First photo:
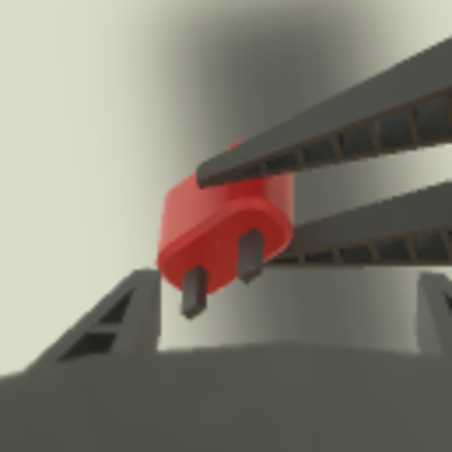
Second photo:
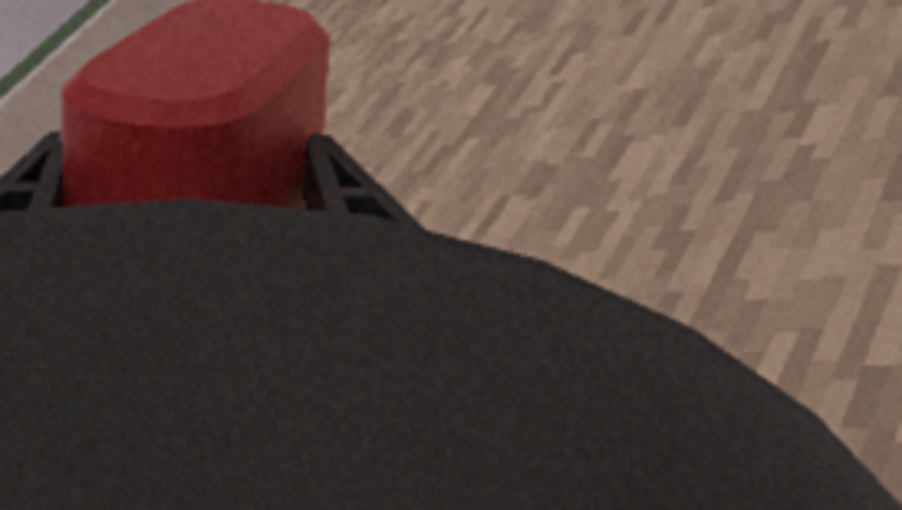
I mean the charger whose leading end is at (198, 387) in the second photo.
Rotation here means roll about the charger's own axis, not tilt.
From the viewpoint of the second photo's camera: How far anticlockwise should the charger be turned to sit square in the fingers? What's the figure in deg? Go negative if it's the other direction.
+24

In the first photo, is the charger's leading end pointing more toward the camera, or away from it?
toward

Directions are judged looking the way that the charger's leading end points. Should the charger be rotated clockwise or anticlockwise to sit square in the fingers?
anticlockwise

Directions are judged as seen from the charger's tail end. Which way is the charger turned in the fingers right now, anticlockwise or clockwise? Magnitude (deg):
clockwise, 24°
